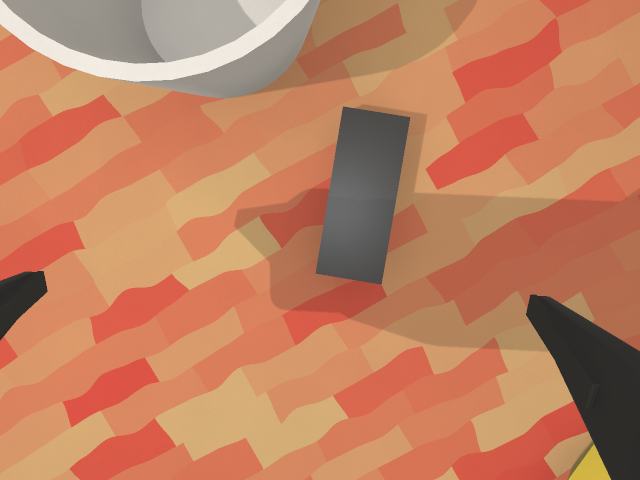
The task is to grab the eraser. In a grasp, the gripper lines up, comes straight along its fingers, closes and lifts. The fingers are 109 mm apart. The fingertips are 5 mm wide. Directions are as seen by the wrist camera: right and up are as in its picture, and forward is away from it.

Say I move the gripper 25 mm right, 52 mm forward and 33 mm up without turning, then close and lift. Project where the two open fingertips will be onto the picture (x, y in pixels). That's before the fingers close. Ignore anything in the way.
(206, 169) and (538, 183)

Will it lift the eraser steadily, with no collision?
Yes

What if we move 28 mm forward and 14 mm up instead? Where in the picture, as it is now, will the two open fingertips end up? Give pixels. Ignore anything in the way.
(99, 222) and (486, 240)

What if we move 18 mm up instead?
(46, 201) and (527, 222)

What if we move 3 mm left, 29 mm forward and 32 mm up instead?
(88, 161) and (473, 177)
